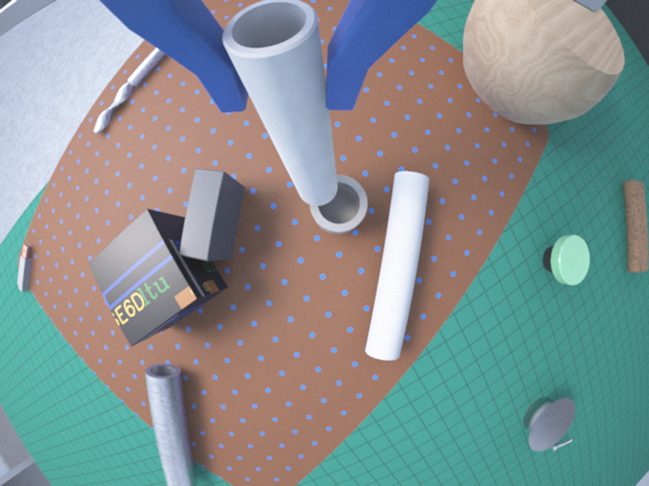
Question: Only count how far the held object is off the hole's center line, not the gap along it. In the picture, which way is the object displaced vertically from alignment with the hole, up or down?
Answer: Up

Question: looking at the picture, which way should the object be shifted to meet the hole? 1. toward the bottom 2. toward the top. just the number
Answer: 1

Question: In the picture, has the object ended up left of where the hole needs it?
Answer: Yes

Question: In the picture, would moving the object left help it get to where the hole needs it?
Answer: No

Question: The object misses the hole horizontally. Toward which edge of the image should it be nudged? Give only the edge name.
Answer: right

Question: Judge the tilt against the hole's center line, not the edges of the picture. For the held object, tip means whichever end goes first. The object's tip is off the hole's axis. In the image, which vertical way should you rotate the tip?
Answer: Up

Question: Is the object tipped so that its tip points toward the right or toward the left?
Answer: Its tip points toward the right.

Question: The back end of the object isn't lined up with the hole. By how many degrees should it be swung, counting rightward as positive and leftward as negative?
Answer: +4°

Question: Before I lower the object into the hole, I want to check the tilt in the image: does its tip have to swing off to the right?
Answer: No
